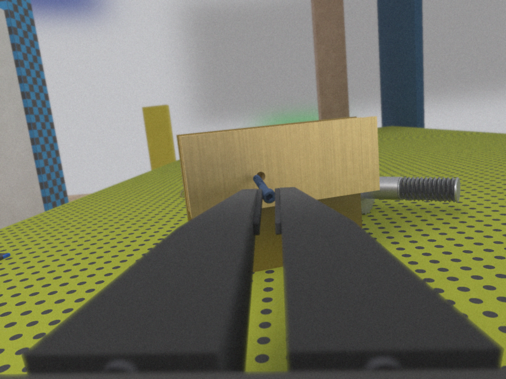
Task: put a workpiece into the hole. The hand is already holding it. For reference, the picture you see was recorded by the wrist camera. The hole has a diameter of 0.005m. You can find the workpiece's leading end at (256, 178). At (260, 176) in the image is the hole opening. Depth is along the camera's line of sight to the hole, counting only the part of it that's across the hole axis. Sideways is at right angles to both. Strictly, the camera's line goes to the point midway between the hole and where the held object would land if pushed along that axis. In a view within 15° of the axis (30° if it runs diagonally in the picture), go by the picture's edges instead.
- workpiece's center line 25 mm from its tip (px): (268, 195)
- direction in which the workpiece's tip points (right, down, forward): [-0.20, -0.34, 0.92]
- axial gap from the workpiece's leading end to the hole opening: 5.7 mm
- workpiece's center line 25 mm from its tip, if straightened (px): (270, 185)
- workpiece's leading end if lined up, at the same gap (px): (263, 177)
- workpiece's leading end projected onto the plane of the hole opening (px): (253, 177)
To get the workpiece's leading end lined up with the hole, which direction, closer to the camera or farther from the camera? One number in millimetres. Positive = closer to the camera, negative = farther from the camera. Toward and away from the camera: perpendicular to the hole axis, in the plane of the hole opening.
-3.3
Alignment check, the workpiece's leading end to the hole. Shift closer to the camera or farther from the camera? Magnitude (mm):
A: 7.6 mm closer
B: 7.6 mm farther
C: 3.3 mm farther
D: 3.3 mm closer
C
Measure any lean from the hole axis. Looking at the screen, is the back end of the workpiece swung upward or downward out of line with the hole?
downward
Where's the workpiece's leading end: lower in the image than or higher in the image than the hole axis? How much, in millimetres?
lower, 1.8 mm
